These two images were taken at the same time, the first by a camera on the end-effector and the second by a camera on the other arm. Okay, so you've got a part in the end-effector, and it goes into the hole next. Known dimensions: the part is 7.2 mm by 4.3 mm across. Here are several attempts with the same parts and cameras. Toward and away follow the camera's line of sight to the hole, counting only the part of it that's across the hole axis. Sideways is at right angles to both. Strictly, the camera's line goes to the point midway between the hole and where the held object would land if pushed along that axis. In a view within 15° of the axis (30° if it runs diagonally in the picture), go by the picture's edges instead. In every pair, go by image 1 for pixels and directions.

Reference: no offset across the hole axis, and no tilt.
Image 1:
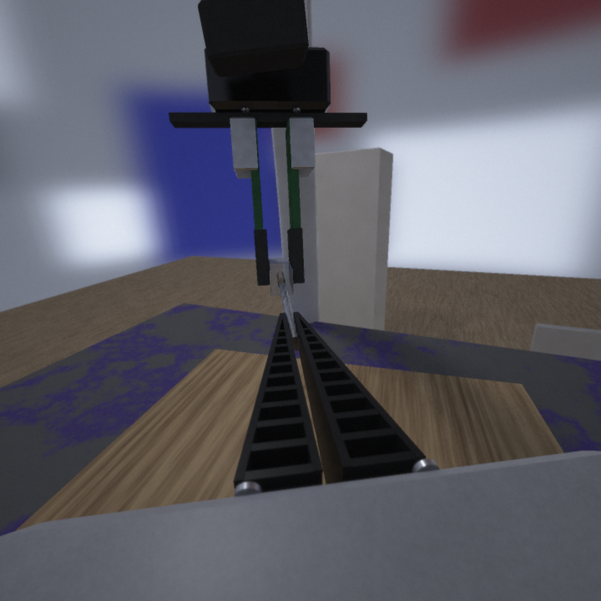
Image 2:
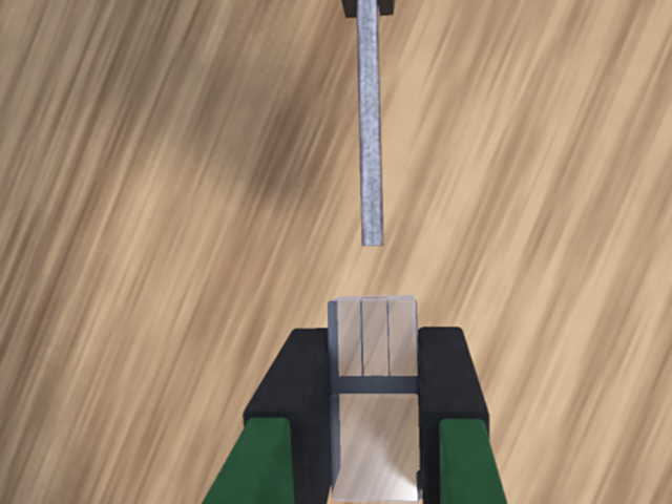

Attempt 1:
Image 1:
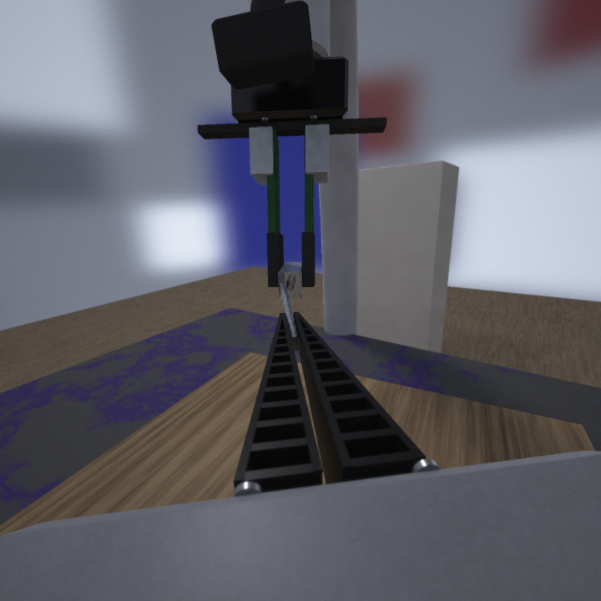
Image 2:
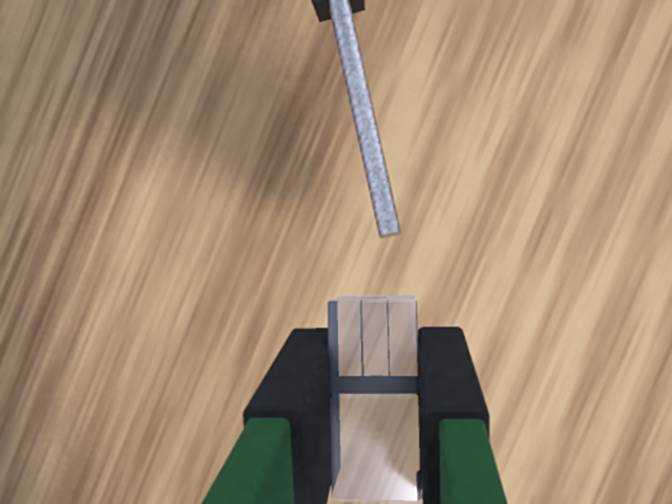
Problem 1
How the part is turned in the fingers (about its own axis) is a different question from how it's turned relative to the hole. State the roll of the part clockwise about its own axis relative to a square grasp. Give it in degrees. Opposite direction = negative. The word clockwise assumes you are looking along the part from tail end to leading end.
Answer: 0
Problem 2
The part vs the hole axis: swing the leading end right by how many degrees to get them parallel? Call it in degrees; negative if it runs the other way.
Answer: 11
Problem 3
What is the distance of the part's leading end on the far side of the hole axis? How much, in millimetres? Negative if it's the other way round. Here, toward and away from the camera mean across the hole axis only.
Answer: -0.3
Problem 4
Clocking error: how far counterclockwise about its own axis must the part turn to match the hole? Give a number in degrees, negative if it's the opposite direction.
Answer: 0

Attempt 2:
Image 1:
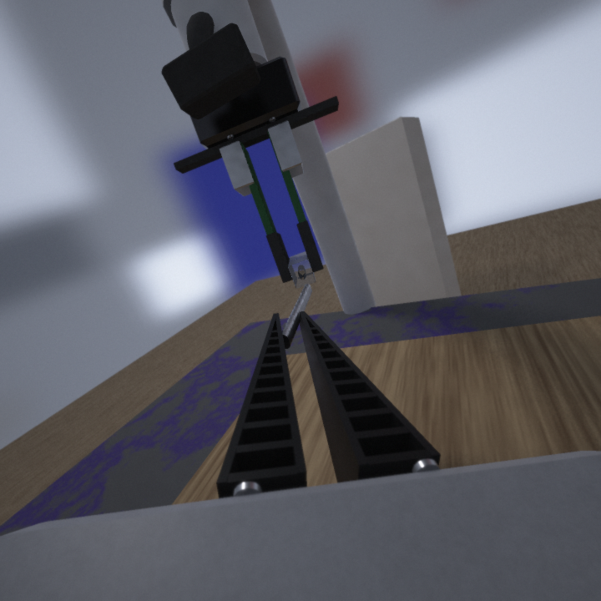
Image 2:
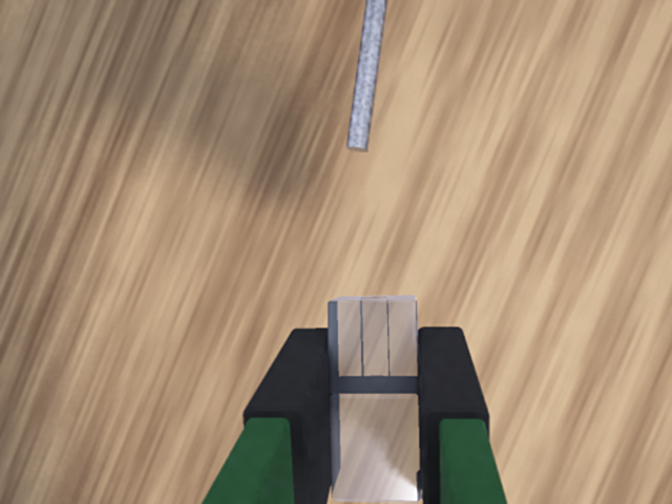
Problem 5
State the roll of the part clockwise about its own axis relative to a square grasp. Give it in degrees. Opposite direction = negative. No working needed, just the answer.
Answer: -19
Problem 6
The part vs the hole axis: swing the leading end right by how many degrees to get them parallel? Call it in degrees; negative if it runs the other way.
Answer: -10
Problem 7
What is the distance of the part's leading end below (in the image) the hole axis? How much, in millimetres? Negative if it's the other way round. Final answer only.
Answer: 2.1
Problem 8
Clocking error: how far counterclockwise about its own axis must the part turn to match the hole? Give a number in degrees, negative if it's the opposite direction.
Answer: 0

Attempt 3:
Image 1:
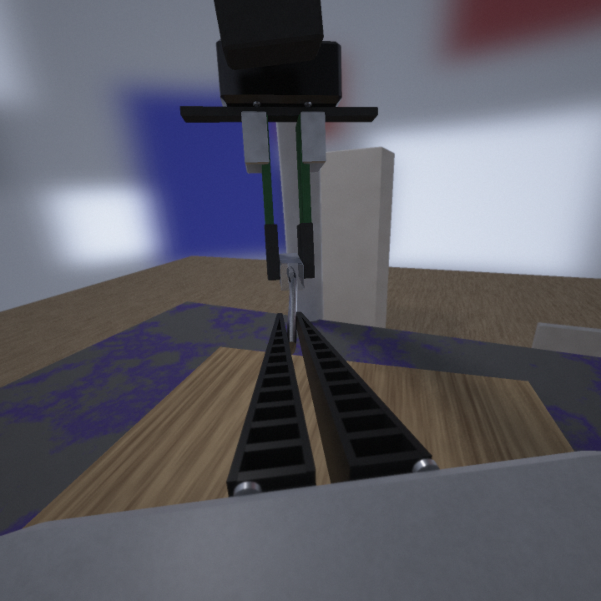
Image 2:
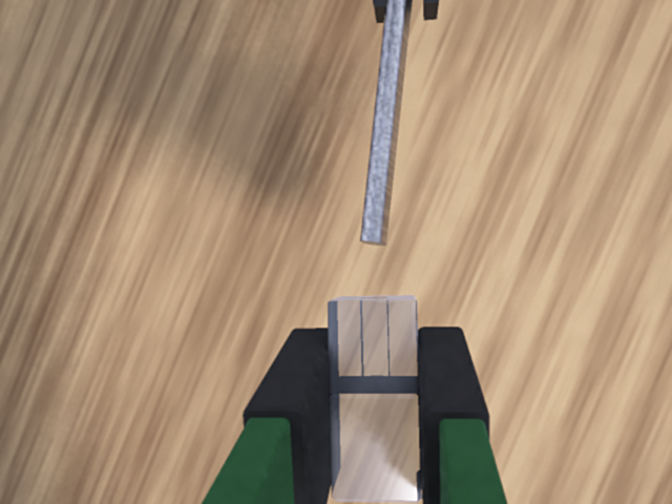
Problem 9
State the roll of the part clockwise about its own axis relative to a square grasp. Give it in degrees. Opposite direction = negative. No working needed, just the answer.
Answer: 16
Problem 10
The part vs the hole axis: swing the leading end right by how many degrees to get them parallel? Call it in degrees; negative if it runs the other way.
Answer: -8
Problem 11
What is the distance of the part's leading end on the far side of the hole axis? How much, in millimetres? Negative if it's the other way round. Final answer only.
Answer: 0.1
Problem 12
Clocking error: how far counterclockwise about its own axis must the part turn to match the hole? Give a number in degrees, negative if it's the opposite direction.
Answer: 16

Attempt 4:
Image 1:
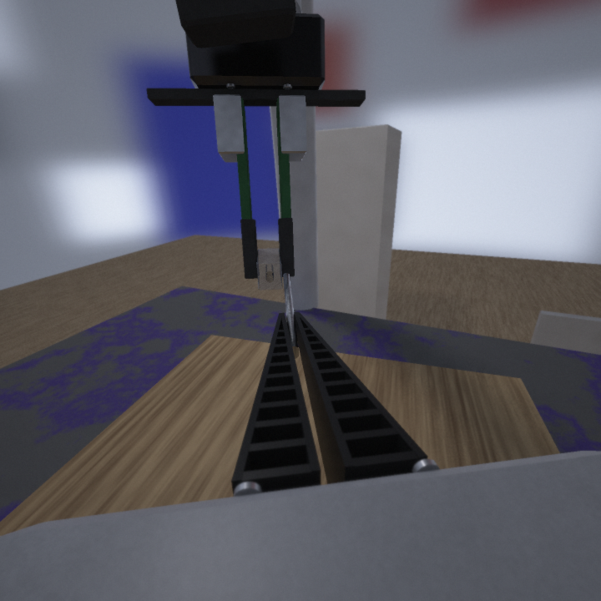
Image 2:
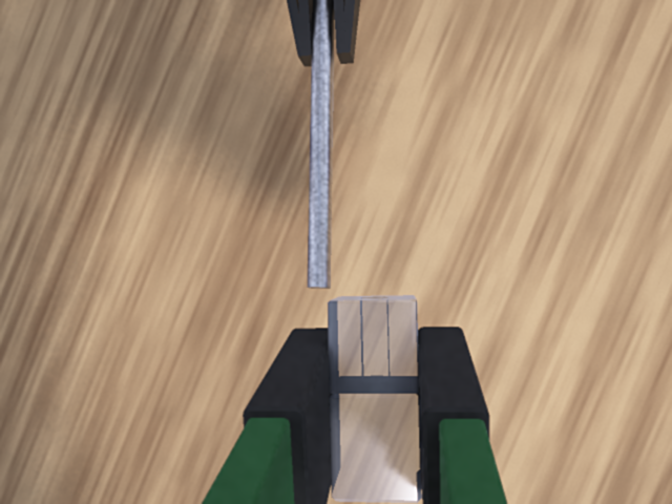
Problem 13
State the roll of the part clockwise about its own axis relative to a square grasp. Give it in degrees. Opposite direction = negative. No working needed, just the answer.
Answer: 0
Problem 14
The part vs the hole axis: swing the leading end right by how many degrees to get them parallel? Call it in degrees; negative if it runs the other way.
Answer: -2
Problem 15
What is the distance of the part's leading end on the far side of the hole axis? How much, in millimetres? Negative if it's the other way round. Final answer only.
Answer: 1.2
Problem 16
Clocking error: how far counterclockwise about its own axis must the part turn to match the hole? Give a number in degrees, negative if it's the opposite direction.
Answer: 0
